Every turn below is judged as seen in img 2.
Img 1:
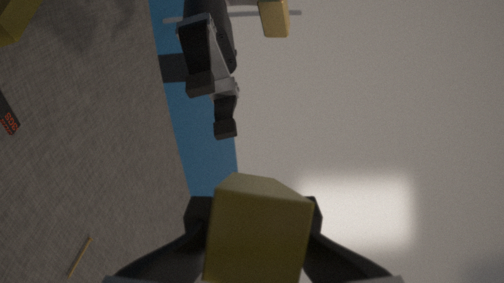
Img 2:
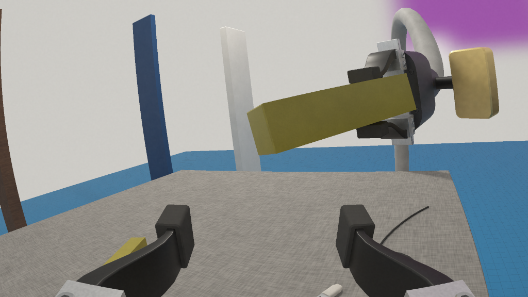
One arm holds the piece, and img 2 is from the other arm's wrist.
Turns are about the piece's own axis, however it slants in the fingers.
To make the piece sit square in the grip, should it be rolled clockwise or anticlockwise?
clockwise
